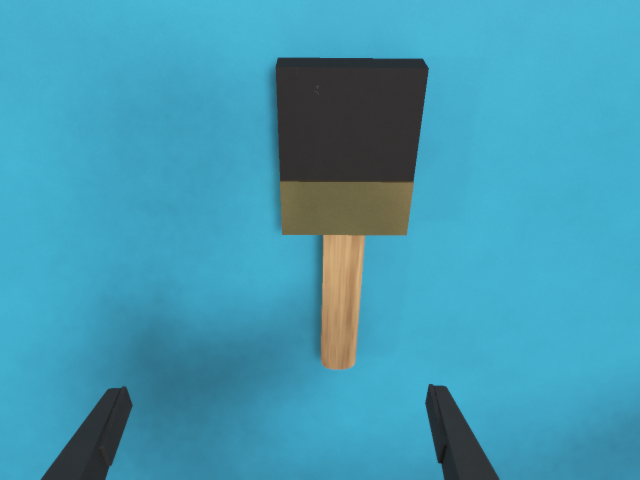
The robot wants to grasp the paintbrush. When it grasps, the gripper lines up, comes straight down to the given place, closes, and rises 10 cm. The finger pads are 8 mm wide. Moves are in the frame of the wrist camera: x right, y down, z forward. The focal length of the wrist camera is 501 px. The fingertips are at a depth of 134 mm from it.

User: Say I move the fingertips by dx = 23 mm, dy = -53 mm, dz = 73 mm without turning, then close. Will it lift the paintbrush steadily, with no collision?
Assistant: No
